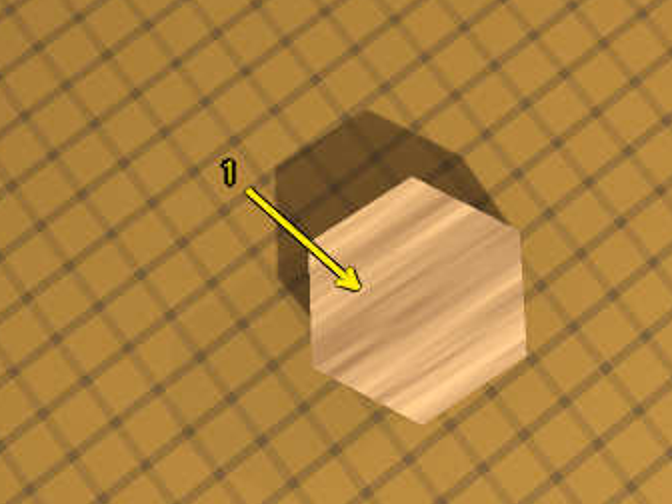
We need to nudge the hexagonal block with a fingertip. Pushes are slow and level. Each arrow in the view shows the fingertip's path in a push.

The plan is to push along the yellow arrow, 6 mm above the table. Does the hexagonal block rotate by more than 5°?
Yes.
